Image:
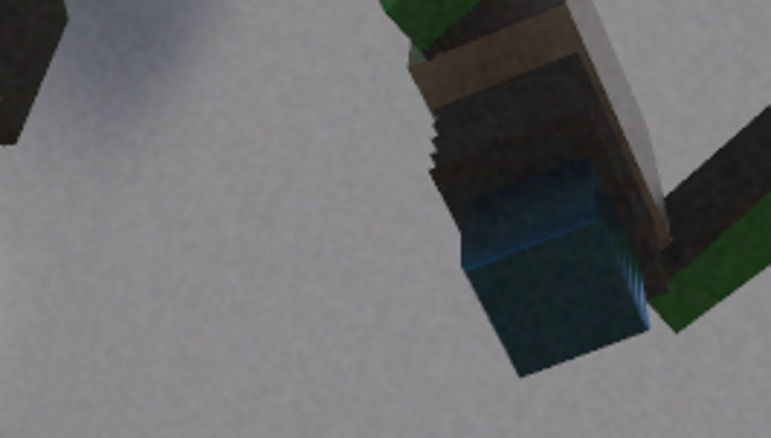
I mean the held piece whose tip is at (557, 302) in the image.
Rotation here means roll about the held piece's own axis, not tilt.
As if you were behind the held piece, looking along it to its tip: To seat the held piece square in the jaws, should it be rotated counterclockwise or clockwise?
clockwise

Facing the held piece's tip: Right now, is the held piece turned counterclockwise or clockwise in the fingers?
clockwise

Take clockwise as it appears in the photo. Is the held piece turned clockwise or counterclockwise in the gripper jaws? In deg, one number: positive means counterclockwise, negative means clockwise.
-16.5

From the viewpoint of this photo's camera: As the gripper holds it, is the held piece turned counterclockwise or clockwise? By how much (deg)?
clockwise, 16.5°
